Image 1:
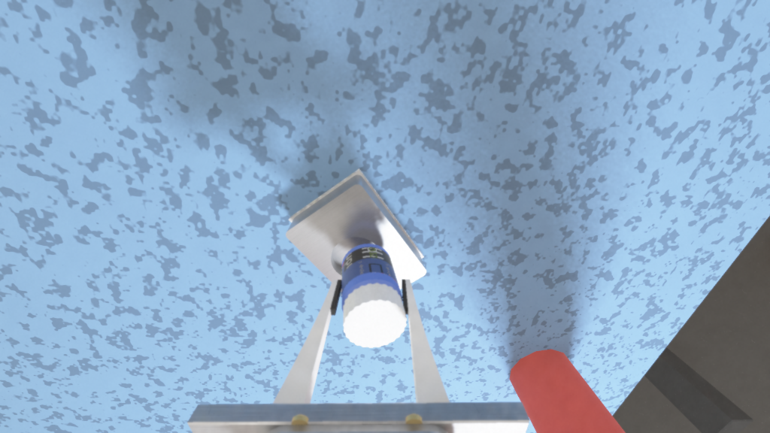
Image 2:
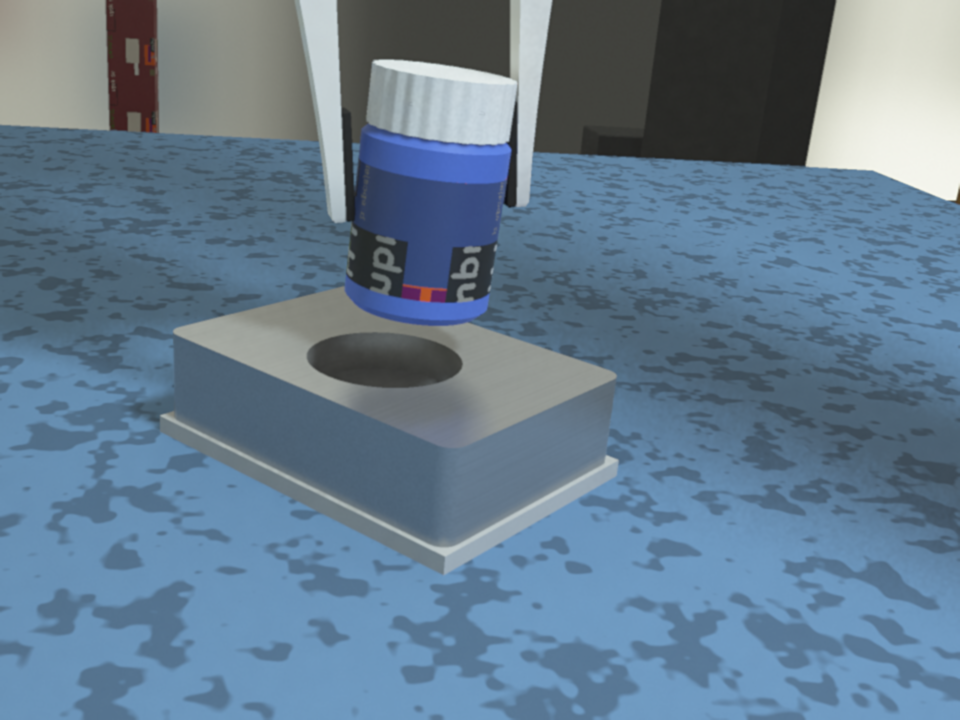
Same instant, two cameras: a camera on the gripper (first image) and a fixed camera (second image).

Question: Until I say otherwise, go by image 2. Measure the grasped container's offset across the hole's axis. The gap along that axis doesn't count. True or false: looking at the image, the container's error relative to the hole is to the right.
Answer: True
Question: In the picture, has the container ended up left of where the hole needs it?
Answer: No
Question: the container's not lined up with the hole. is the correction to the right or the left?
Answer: to the left
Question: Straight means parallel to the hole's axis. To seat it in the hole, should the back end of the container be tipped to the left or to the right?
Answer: left
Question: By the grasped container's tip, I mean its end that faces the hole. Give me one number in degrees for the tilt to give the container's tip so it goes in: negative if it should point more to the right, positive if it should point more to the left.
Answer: -3.4°
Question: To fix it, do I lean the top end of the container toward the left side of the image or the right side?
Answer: Left side
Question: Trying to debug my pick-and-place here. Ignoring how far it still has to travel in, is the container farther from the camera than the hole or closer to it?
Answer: Farther
